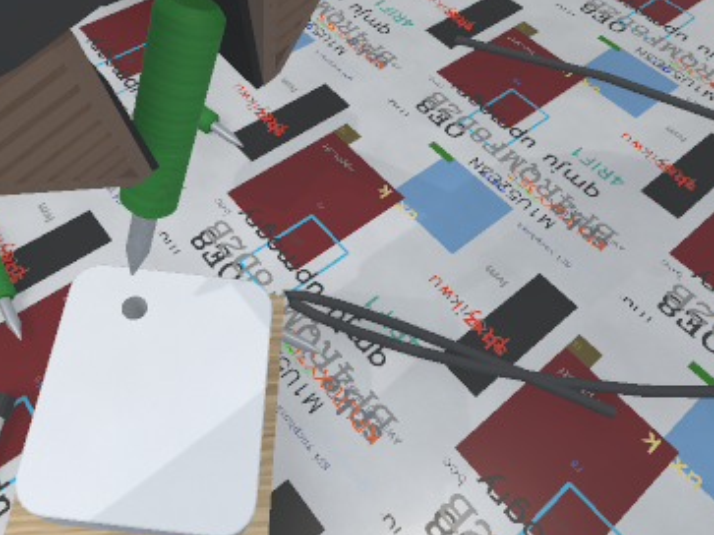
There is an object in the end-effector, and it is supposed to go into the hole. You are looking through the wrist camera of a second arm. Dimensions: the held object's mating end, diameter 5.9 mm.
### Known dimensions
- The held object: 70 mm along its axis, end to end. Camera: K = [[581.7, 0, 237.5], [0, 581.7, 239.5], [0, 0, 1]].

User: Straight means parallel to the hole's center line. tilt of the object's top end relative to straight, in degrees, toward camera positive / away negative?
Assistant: -12°
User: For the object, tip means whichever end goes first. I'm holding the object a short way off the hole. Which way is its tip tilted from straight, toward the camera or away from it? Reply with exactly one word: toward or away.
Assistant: toward
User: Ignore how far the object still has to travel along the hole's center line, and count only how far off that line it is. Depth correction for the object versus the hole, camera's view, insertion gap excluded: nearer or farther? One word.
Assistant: farther
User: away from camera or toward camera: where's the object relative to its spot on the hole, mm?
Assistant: toward camera, 4.2 mm
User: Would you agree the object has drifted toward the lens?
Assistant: Yes
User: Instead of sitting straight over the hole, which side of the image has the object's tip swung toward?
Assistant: Left
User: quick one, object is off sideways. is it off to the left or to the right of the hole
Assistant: to the right
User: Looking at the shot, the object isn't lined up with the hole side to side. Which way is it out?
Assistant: Right
